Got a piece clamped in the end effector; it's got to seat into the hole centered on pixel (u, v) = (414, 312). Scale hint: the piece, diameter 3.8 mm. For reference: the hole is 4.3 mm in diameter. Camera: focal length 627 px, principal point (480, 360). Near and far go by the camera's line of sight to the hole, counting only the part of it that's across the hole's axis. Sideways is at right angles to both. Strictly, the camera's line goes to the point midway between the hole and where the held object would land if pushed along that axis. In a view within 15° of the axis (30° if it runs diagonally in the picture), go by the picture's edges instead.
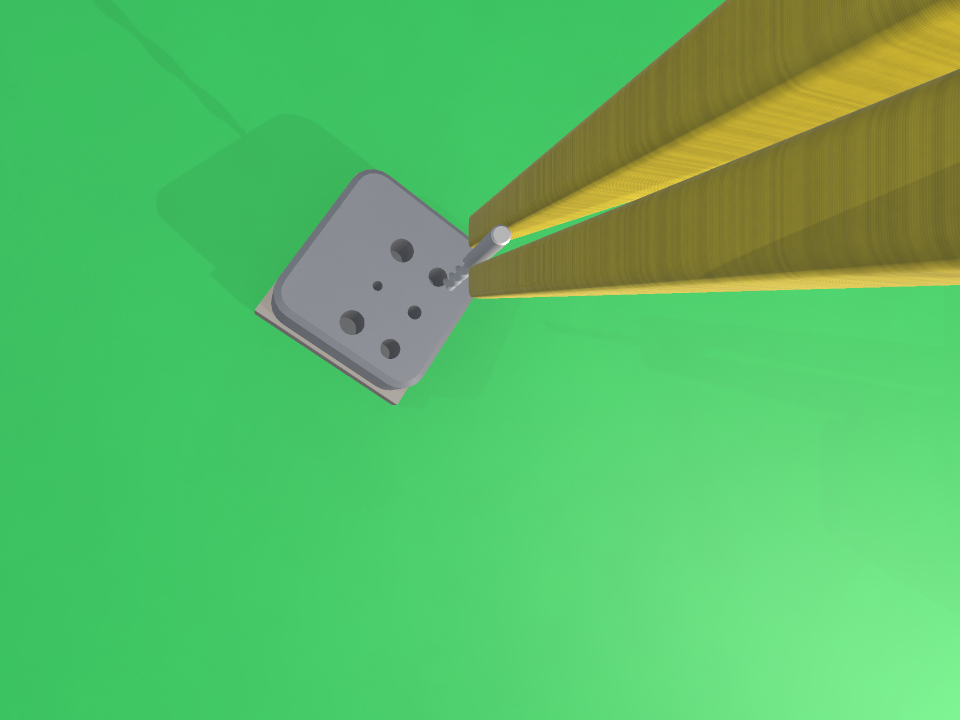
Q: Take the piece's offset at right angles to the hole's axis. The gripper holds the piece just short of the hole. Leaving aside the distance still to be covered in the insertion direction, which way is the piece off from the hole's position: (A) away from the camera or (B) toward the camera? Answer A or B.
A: A
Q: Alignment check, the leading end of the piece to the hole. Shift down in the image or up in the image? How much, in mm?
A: 1.8 mm down
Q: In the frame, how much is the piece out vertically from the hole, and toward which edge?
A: 1.8 mm, toward the top edge
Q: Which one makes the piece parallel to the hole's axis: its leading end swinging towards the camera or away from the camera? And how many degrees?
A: 8° towards
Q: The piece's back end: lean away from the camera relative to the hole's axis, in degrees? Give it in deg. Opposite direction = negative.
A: -8
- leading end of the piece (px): (448, 284)
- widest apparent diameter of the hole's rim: 14 px
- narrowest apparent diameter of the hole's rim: 13 px
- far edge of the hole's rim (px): (420, 308)
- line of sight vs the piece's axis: 13°
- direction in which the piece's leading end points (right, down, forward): [-0.21, 0.04, 0.98]
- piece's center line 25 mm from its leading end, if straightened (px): (480, 264)
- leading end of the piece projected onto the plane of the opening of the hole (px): (426, 298)
